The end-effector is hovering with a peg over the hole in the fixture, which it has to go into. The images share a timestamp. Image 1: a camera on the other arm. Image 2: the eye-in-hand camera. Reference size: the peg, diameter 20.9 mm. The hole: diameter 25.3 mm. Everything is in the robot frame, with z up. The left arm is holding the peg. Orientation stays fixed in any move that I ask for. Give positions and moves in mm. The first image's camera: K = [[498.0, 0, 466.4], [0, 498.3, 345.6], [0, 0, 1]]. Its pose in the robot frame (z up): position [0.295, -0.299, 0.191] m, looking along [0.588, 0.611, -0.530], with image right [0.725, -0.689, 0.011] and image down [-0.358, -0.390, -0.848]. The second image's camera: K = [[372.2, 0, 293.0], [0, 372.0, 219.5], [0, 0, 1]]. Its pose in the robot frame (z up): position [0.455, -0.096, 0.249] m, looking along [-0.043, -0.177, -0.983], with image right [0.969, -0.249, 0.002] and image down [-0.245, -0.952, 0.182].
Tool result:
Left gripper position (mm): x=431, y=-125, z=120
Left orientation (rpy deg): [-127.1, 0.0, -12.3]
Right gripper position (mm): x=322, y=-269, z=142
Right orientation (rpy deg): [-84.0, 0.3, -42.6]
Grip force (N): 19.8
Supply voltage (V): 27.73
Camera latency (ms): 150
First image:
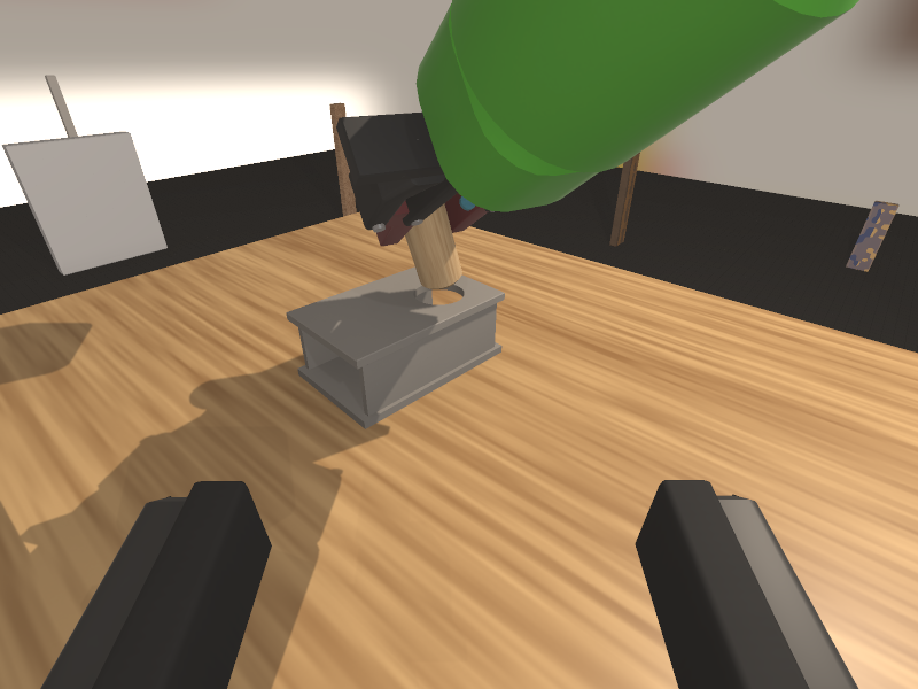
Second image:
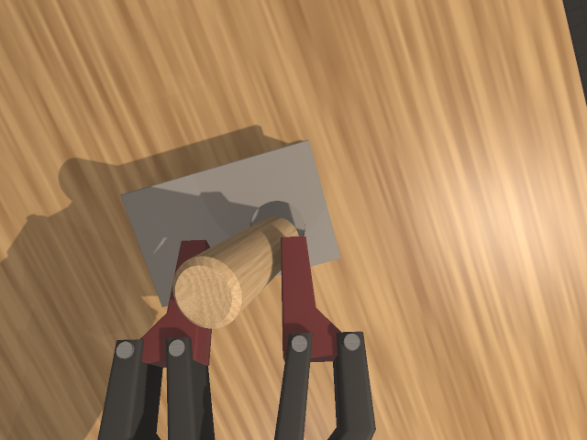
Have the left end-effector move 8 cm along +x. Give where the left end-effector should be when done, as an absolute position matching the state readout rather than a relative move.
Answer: x=511, y=-125, z=120
